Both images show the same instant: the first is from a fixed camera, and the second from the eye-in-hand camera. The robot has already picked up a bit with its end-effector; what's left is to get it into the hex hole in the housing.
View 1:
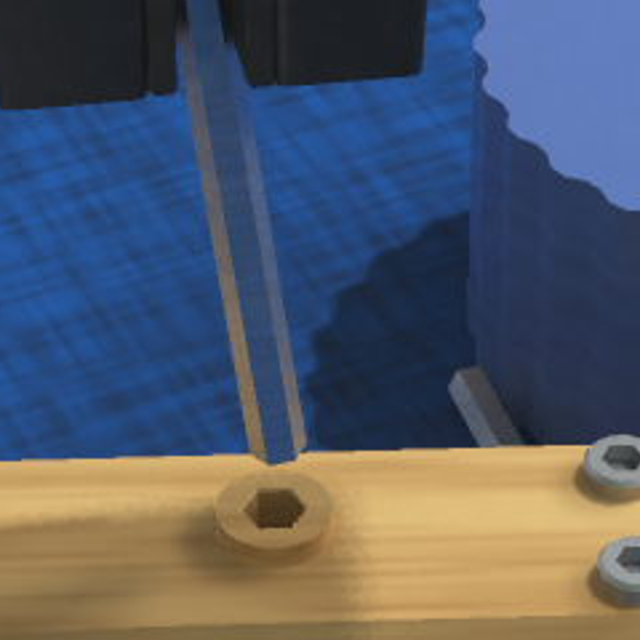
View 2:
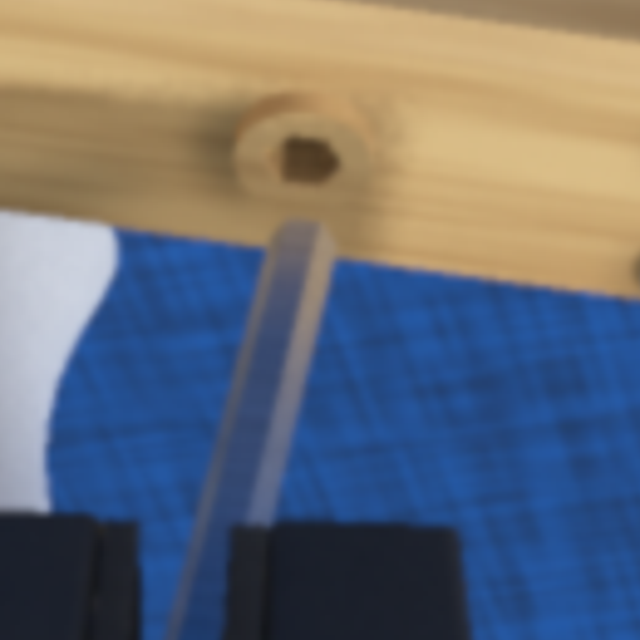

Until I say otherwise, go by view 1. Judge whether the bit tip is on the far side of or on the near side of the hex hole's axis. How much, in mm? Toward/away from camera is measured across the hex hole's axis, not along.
Near side, 0.6 mm
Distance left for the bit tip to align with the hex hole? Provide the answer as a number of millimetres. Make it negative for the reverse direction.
0.4
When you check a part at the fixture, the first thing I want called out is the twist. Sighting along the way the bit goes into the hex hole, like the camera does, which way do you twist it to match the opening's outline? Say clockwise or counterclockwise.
clockwise
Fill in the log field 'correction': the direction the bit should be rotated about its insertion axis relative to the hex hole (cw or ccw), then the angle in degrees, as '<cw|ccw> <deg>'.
cw 7
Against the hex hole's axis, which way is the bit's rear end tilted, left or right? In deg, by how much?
Left, 7°
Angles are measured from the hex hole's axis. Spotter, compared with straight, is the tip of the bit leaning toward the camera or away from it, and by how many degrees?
Toward the camera, 5°
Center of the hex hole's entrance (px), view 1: [274, 508]
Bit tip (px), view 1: [279, 451]
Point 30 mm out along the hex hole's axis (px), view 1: [266, 172]
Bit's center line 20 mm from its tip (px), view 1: [237, 215]
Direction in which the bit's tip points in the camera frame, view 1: [0.15, 0.82, 0.55]
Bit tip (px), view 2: [304, 239]
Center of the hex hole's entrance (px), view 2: [303, 162]
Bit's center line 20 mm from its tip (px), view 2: [245, 474]
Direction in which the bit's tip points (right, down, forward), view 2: [0.15, -0.63, 0.76]
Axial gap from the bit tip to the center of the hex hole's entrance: 5.9 mm
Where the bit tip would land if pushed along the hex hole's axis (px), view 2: [309, 169]
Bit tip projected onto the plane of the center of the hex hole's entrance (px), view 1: [280, 513]
